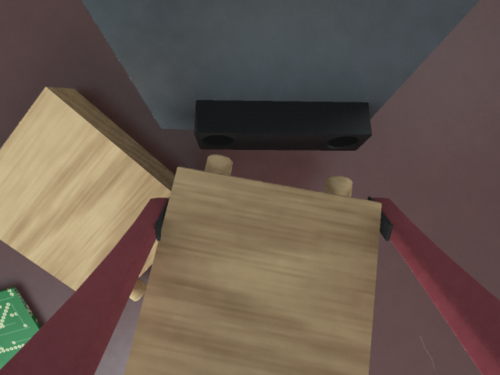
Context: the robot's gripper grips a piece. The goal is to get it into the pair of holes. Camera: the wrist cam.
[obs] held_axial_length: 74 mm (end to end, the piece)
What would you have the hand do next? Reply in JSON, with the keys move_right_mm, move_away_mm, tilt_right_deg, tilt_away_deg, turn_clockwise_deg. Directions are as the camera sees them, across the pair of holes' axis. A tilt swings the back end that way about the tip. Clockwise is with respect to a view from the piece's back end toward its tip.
{"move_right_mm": 0.8, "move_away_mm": -5.2, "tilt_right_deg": 10, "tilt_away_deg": 1, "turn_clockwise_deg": 1}

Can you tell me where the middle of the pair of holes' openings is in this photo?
[281, 142]

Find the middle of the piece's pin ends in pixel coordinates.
[279, 168]

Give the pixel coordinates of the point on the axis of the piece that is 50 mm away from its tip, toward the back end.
[251, 336]

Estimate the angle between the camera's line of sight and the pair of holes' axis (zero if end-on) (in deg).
67.6°

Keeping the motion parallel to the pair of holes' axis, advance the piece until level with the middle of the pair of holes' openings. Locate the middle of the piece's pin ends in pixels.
[278, 148]
